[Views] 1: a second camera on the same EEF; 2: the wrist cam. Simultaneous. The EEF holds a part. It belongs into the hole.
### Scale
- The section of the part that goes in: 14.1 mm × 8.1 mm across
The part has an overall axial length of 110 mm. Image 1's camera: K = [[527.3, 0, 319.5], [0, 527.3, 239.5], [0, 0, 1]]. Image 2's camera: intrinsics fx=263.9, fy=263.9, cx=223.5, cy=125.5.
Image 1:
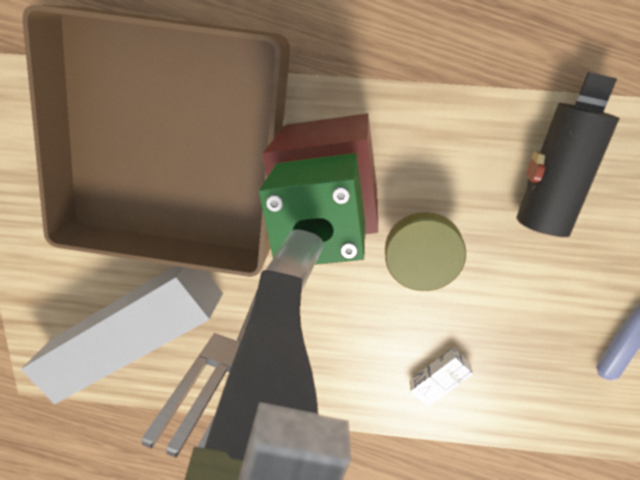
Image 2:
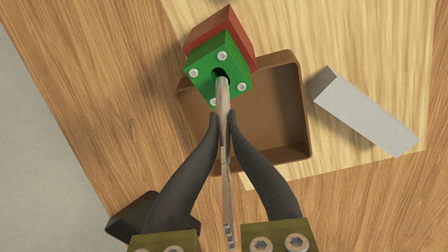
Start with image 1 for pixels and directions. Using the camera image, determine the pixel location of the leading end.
(307, 237)

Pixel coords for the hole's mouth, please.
(313, 231)

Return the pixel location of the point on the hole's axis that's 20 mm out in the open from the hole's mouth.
(307, 252)

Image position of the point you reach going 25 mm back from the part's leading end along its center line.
(291, 266)

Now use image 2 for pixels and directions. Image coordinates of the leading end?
(222, 82)

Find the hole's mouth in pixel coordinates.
(220, 78)

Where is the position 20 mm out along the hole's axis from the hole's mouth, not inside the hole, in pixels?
(219, 90)

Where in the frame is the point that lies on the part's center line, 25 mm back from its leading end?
(223, 103)

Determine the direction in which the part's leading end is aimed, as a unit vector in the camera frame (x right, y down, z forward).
[-0.03, -0.63, 0.78]

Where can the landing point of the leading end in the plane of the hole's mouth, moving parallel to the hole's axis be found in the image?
(222, 79)

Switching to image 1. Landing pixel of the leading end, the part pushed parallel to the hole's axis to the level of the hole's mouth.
(309, 232)

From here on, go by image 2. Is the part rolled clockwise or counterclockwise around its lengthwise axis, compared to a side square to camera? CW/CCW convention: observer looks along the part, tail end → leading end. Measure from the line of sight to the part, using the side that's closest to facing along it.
counterclockwise

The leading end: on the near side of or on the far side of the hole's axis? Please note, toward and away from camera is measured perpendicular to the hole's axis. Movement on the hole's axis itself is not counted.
far side

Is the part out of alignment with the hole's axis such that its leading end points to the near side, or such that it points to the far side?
near side

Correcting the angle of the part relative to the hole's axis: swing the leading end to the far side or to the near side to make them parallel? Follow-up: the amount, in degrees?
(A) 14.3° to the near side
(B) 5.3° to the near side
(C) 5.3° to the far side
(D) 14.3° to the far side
C

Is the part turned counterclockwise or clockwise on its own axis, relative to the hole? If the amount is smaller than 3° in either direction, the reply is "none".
clockwise

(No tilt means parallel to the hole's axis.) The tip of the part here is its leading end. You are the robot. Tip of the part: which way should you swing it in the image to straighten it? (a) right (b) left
a

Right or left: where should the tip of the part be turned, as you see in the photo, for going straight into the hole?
right

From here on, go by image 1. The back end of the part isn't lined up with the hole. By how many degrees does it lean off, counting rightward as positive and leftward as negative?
-6.0°
